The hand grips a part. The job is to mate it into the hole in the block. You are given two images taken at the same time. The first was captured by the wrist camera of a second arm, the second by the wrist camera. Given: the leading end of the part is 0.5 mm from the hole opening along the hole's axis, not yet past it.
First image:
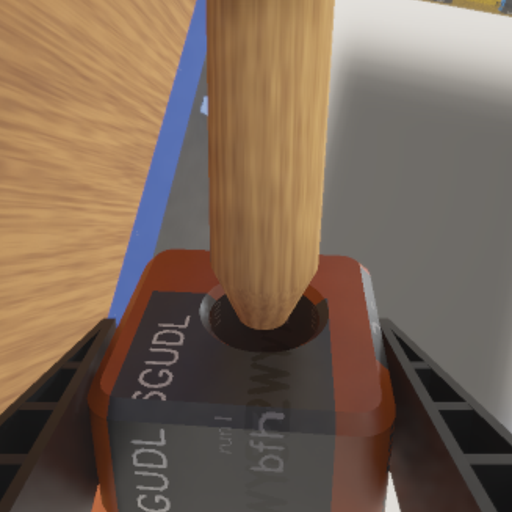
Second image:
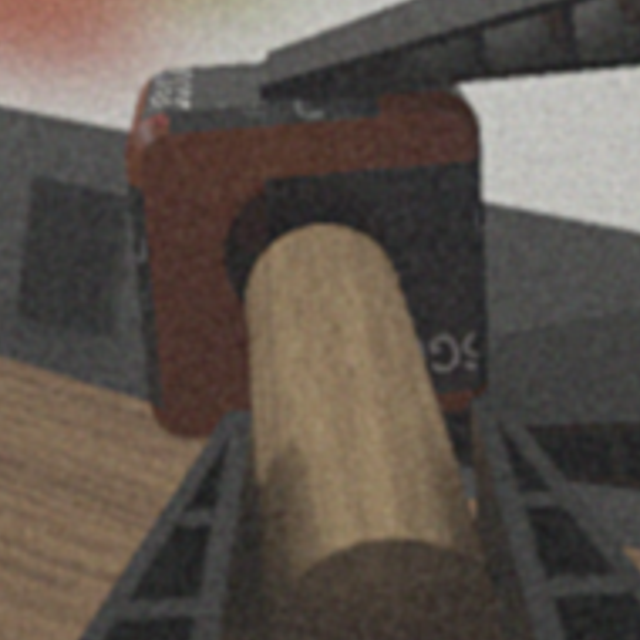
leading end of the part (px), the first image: [262, 313]
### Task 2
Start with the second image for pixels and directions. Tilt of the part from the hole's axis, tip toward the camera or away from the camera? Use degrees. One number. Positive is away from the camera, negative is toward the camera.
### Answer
1.0
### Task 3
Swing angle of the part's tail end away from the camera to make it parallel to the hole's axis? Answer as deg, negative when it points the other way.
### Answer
1.0
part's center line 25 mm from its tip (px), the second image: [331, 344]
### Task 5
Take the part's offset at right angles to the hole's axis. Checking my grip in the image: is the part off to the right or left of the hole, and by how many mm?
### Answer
Right, 2.3 mm
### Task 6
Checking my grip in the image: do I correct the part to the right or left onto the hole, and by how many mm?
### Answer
Left, 2.3 mm
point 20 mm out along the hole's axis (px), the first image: [264, 216]
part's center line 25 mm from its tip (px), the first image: [265, 194]
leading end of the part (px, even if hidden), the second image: [316, 259]
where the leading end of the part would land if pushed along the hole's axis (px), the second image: [316, 258]
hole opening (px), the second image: [299, 259]
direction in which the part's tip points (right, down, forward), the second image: [-0.09, -0.20, 0.98]
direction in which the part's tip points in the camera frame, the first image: [-0.01, 0.93, 0.37]
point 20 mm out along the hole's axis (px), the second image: [308, 326]
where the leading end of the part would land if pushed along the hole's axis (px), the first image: [262, 315]
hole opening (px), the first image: [264, 308]
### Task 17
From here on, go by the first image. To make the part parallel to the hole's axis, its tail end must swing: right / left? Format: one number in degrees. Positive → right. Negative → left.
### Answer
-1.0
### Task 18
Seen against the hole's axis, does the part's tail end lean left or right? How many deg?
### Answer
1.0° right
